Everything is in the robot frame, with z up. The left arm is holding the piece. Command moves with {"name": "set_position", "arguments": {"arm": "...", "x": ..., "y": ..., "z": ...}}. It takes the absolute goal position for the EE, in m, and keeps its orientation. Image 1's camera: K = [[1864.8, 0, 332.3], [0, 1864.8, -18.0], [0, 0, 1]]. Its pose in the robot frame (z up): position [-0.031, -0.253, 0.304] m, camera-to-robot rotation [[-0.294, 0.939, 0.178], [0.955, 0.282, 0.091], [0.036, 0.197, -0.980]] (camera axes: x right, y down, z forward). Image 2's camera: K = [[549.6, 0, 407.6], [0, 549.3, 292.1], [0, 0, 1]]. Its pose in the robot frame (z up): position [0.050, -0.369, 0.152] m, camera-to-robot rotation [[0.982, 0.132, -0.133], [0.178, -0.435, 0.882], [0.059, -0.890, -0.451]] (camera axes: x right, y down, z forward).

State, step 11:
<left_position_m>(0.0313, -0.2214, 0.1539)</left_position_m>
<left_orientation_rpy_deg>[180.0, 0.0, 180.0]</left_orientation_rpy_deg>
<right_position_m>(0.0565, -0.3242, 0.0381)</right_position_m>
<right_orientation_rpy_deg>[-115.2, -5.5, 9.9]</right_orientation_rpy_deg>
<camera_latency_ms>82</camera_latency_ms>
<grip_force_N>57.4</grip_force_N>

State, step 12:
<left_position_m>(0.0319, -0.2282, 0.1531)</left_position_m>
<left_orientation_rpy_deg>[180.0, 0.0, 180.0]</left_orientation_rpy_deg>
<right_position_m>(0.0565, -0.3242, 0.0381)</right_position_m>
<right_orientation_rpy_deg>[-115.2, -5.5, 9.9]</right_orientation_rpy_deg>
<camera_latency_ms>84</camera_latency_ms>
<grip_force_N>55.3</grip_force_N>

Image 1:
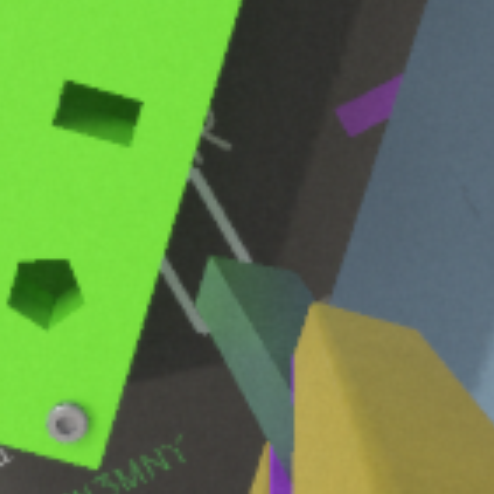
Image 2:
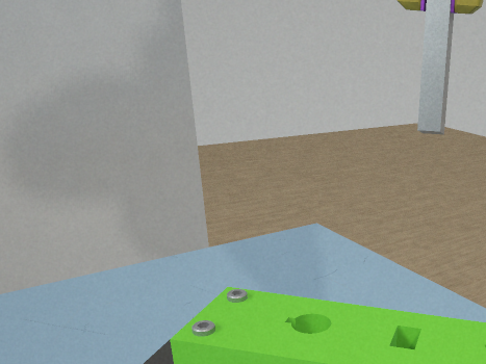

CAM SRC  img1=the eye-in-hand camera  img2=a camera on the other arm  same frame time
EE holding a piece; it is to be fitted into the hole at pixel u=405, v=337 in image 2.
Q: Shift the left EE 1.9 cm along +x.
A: {"name": "set_position", "arguments": {"arm": "left", "x": 0.0509, "y": -0.2282, "z": 0.1531}}
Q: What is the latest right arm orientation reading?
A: [-115.2, -5.5, 9.9]
